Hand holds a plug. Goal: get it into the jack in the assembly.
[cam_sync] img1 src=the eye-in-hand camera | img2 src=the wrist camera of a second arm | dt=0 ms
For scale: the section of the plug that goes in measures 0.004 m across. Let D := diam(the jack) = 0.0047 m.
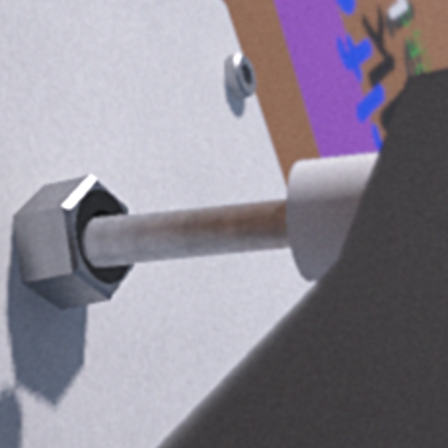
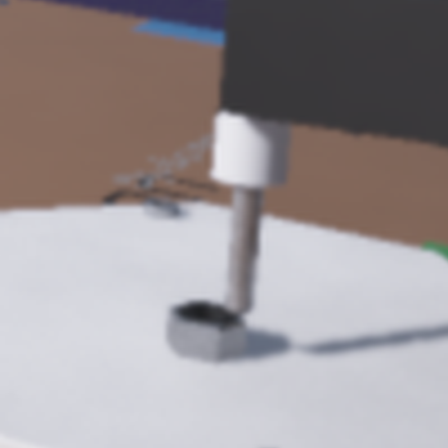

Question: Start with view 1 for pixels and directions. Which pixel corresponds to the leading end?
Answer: (90, 243)

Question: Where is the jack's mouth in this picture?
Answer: (104, 236)

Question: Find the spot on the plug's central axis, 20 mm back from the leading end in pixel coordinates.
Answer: (330, 218)

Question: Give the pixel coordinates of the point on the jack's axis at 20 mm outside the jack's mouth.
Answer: (322, 191)

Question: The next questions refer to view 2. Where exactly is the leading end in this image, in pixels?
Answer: (238, 312)

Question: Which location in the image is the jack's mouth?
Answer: (207, 313)

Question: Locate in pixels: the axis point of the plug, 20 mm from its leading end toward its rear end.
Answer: (251, 163)

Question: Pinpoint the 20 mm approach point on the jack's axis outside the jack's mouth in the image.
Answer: (218, 171)

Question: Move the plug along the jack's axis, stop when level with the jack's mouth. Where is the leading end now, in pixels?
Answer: (237, 324)

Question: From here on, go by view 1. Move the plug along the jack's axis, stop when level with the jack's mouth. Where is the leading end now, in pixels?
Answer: (72, 247)

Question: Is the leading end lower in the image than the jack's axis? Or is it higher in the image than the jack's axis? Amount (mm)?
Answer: Lower, 0.3 mm

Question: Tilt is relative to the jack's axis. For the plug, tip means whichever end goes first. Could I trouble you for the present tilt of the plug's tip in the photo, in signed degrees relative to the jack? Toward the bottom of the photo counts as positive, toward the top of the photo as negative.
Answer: -6°

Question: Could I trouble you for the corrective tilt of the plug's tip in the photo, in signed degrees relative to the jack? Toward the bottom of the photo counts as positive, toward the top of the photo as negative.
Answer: +6°

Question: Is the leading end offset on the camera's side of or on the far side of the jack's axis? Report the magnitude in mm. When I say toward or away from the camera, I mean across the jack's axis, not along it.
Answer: Camera's side, 4.9 mm

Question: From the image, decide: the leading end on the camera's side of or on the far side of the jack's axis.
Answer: Camera's side

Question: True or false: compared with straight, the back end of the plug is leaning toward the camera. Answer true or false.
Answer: false

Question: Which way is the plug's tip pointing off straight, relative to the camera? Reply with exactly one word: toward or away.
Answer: toward
